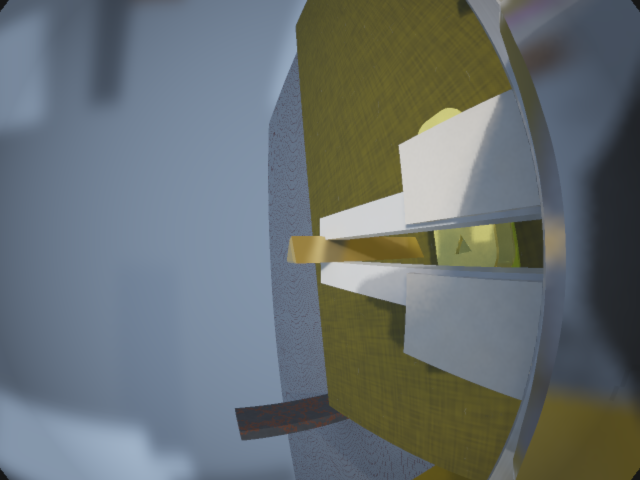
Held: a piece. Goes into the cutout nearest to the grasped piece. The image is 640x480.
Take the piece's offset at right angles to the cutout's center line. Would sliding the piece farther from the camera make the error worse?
Yes

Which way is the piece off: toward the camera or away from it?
Away from the camera, 3 mm.

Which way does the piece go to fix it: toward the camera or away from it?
Toward the camera, 3 mm.

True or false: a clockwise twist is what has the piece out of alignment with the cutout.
True

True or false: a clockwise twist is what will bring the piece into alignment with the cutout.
False

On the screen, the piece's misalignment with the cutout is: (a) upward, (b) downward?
(b) downward
